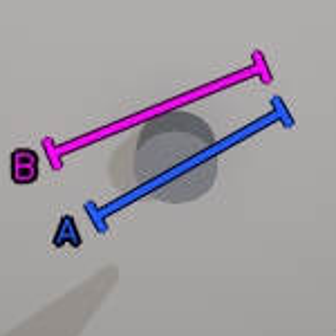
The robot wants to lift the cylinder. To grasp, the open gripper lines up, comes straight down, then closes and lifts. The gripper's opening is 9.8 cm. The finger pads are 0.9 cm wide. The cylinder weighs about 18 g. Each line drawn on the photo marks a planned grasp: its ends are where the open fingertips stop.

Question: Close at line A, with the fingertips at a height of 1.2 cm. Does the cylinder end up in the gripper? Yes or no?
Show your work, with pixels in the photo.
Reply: Open fingertips: (95, 216) and (282, 111)
Way in: clear.
The fingers overlap it by 0.8 cm from their tips.
Width at the pads: 3.4 cm
Once gripped, the pads press on it head-on.
Weight: about 18 g
Center of mass: (176, 157), 0.4 cm horizontally from the middle of where it's gripped
The pads can hold that.
Answer: Yes
